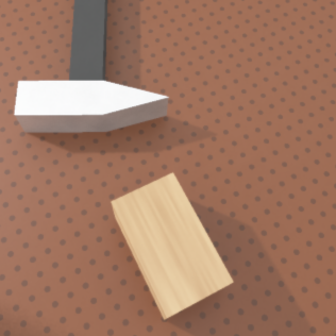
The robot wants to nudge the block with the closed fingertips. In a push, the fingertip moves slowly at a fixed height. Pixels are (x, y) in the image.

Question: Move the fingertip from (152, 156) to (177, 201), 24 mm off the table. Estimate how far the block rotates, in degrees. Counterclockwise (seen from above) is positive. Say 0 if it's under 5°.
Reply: -17

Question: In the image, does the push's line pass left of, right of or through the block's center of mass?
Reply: Right of it

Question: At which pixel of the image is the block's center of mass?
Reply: (168, 246)
